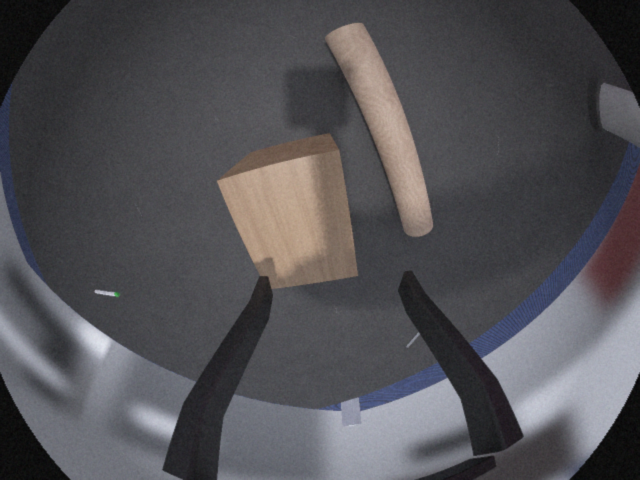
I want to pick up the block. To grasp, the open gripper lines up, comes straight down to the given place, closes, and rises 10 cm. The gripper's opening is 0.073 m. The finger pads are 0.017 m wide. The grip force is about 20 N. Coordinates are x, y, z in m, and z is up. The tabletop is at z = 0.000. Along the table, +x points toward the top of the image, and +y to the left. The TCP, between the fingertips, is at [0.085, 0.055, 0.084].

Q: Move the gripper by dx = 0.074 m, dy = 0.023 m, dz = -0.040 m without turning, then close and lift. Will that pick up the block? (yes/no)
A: no
